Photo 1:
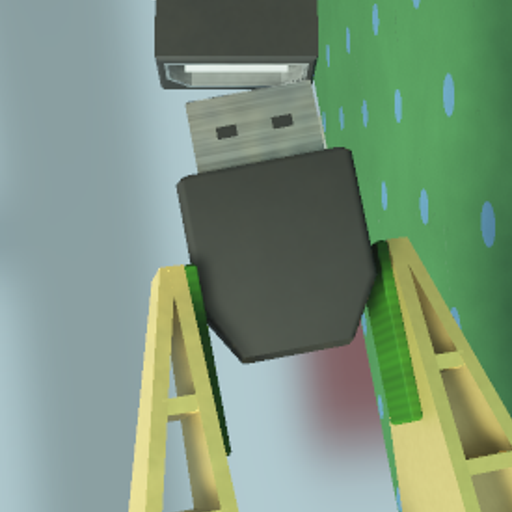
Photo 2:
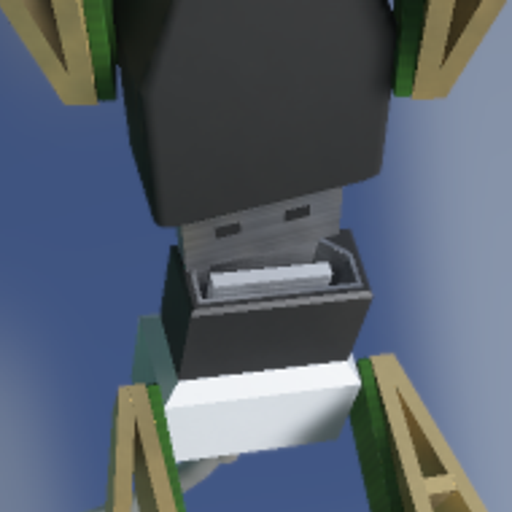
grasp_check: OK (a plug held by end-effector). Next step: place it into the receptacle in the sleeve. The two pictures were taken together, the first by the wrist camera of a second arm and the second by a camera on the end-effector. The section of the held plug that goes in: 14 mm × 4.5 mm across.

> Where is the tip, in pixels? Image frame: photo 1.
[247, 98]
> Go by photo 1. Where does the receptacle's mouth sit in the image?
[236, 75]
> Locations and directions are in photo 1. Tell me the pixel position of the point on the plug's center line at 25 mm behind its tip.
[289, 314]
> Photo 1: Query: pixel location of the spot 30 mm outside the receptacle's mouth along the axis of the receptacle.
[236, 348]
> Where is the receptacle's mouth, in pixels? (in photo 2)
[273, 268]
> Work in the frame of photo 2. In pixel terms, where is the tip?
[255, 234]
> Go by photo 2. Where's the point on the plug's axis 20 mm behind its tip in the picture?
[254, 51]
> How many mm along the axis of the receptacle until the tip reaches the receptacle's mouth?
1 mm
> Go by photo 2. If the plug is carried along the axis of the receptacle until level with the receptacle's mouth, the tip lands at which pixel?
[253, 245]
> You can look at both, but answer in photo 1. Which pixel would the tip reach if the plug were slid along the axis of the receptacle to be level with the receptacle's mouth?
[247, 86]
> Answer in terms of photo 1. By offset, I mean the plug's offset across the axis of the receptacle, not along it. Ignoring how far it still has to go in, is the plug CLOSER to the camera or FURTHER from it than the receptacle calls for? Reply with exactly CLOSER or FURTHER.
FURTHER
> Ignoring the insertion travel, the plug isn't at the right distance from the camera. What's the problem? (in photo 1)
It's too far from the camera.
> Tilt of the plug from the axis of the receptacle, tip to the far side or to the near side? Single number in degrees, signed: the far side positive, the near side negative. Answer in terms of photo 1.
-0.1
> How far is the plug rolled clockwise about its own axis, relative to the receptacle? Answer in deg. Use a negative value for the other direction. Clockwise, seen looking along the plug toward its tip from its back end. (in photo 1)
-1.4
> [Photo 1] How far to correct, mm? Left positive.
1 mm
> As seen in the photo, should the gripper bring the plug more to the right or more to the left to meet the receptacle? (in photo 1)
It should bring it more to the left.
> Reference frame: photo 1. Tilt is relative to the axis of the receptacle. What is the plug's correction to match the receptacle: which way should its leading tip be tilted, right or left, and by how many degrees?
Right, 10.6 degrees
